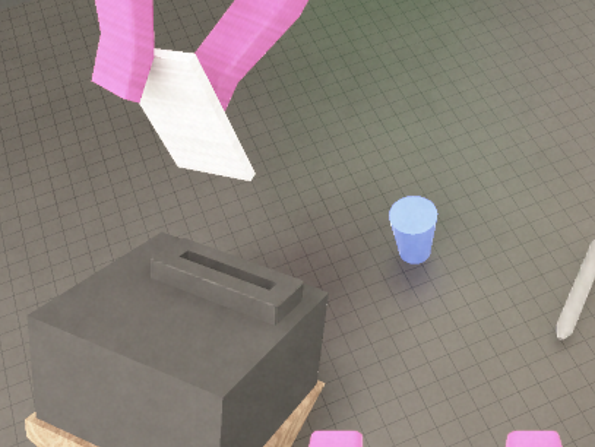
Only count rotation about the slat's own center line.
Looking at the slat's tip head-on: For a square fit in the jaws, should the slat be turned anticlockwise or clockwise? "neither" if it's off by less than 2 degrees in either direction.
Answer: Anticlockwise
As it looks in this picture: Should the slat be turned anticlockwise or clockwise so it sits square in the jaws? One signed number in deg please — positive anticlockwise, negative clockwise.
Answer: -26
